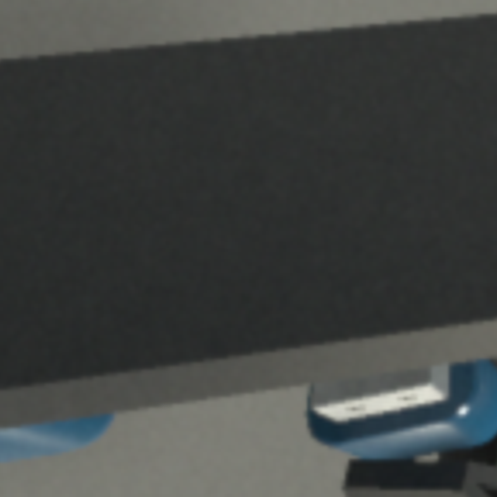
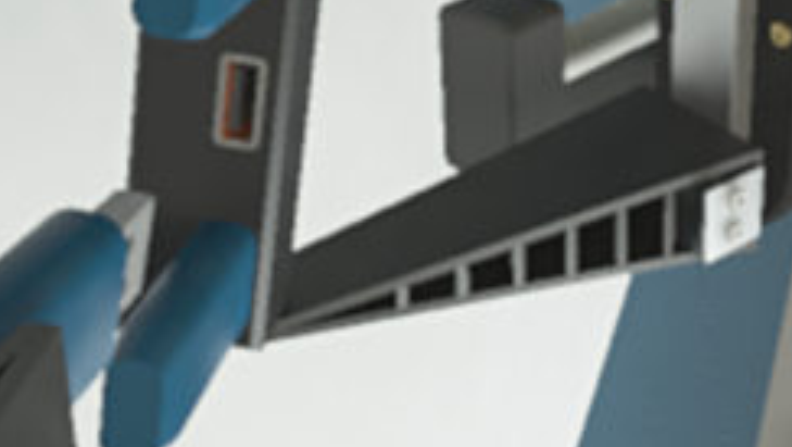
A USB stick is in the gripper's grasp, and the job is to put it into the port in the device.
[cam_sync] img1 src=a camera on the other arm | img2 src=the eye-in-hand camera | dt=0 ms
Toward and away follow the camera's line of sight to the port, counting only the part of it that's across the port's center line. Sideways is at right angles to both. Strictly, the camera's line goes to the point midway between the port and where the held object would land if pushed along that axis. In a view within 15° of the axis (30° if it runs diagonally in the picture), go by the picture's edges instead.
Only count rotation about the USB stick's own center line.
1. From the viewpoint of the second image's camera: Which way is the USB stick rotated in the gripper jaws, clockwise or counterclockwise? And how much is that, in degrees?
clockwise, 12.7 degrees
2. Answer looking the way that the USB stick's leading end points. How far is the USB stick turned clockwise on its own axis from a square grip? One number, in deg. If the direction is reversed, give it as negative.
12.7
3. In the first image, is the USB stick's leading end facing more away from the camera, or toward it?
toward
